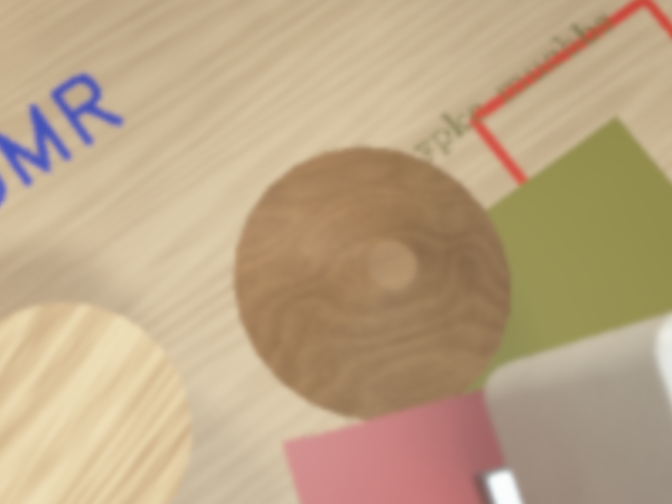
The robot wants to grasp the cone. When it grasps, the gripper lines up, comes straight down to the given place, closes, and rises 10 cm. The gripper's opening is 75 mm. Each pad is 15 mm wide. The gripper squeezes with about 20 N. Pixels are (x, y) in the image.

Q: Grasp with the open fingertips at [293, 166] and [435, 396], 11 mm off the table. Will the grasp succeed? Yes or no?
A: No
